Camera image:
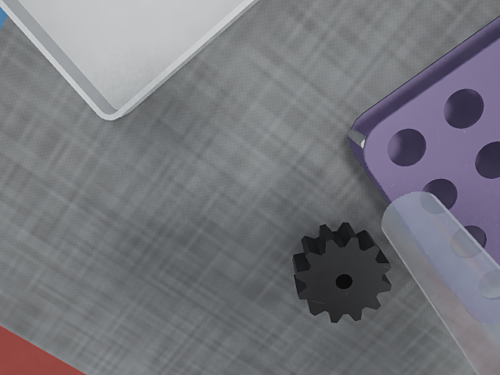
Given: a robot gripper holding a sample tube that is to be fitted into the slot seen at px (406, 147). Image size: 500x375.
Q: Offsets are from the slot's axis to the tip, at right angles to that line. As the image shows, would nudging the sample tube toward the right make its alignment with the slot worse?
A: No

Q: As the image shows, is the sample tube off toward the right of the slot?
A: No

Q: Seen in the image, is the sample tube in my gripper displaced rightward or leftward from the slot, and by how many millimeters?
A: Leftward, 31.0 mm

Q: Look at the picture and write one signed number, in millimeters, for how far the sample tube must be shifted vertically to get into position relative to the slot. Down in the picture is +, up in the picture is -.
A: +2.5 mm

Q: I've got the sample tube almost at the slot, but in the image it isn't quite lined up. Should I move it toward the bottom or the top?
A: bottom

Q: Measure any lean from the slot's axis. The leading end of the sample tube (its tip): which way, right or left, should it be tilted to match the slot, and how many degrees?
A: Right, 9°

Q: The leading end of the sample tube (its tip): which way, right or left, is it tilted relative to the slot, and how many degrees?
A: Left, 9°

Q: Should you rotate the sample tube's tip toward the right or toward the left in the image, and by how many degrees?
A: Toward the right, 9°

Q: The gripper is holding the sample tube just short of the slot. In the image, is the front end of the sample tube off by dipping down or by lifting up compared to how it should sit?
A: up

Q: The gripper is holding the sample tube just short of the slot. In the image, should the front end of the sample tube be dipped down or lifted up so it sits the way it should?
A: down

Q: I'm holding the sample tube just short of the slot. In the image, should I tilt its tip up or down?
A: Down
